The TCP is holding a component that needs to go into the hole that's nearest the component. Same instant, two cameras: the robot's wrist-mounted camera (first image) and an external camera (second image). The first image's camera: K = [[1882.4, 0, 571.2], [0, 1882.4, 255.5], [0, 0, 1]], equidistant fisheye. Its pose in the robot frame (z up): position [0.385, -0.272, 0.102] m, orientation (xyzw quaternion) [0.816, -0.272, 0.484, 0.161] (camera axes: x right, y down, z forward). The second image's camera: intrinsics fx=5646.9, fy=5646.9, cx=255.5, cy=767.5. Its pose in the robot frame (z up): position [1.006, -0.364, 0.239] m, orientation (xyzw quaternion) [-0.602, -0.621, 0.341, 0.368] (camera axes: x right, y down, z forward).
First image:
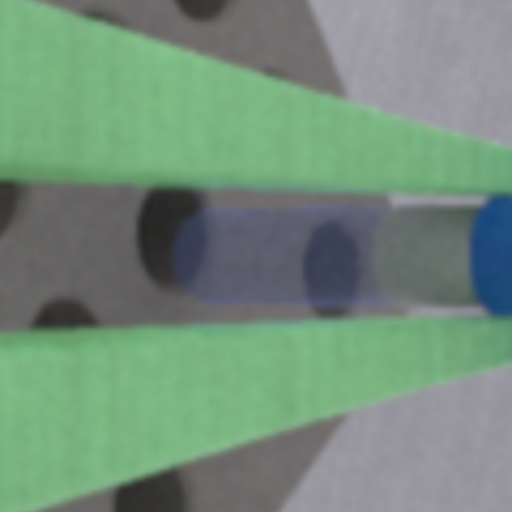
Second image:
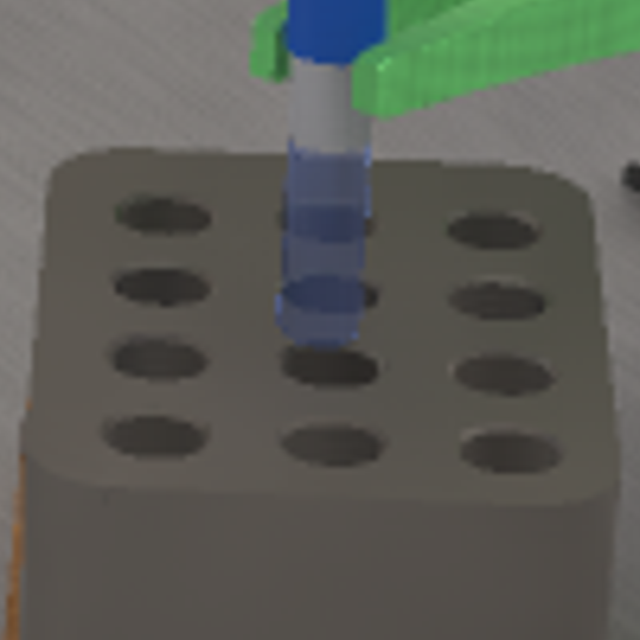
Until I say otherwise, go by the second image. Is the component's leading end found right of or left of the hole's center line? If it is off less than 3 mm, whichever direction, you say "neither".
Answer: neither
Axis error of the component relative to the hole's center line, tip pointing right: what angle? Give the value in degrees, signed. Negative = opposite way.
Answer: 0
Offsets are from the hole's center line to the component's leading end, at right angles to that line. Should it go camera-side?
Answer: Yes.
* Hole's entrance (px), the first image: (177, 233)
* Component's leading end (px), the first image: (199, 255)
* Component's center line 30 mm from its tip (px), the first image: (488, 256)
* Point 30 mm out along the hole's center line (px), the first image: (460, 231)
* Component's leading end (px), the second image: (318, 332)
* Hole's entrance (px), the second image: (331, 363)
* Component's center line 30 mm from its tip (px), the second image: (334, 56)
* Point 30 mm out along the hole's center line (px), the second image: (347, 88)
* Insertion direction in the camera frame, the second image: [-0.05, 0.87, 0.50]
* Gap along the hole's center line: 3 mm
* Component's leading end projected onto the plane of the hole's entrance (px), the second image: (317, 357)
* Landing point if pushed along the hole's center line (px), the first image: (176, 255)
